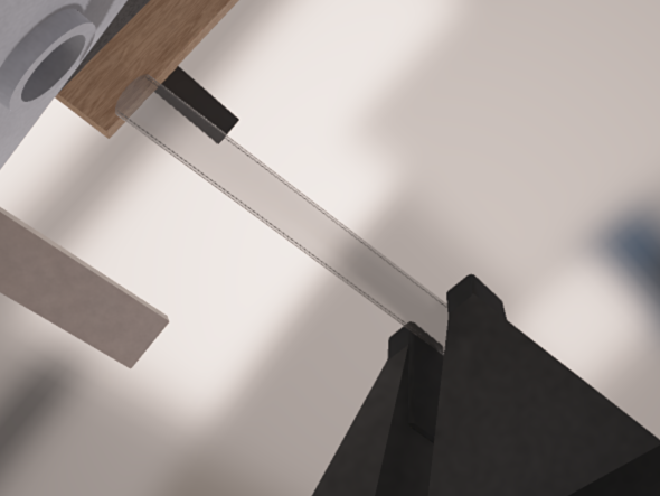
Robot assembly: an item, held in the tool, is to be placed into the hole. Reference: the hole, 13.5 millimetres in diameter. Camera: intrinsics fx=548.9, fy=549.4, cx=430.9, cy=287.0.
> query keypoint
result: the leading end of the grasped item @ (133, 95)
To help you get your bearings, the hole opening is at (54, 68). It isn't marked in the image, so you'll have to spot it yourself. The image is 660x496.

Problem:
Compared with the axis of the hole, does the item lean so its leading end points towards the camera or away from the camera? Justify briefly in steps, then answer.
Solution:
If it were straight, the item would be seen about 82° from end-on
It's seen about 71° from end-on
Its tail end leans 82 - 71 = 11° towards the camera, so its leading end points away from the camera
Answer: away
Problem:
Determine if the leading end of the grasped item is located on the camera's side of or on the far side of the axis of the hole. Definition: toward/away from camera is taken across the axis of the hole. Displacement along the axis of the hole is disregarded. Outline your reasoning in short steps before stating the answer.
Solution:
Leading end at (133, 95), hole at (54, 68)
Gap along the axis ≈ 8.4 mm
Pushed straight in, it lands at (88, 59)
Its miss has a component of 19.2 px away from the camera
Scale that way ≈ 1.7 px/mm
Offset = 19.2 / 1.7 = 11.3 mm
Answer: far side
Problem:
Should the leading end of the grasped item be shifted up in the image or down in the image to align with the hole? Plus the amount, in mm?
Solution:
down, 4.7 mm
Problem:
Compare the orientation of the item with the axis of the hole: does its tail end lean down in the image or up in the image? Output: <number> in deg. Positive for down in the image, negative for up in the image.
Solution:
-2
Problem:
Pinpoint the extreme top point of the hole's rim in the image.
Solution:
(84, 36)
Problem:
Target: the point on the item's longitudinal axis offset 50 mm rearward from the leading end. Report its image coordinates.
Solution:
(357, 263)
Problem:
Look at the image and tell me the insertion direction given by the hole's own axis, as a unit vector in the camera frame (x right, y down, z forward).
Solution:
[-0.69, -0.60, -0.41]
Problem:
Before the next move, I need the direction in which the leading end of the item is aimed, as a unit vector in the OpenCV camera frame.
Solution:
[-0.77, -0.59, -0.25]
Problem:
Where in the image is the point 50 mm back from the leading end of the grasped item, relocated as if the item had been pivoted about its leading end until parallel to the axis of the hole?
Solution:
(344, 267)
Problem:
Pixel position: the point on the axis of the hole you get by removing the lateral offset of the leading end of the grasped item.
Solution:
(105, 108)
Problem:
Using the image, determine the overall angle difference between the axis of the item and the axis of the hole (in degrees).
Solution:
11°
